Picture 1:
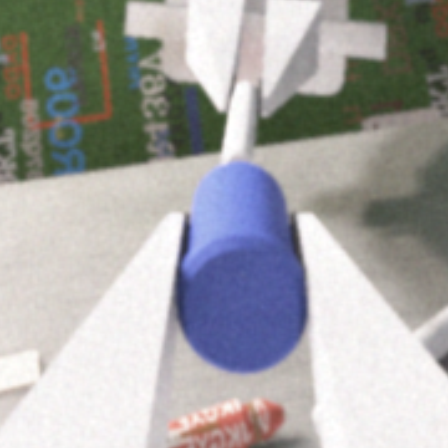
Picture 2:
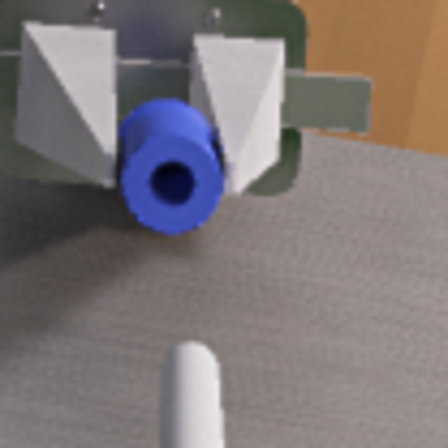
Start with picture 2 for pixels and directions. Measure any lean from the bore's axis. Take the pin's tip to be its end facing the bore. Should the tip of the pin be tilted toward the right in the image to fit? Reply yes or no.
no
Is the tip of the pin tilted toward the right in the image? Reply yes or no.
yes
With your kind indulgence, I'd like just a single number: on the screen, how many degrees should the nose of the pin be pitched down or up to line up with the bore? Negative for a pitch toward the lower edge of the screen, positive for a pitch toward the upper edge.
-2°
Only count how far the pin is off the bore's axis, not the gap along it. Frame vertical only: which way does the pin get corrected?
Toward the top
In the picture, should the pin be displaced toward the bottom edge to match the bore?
No
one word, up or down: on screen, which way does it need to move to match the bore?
up
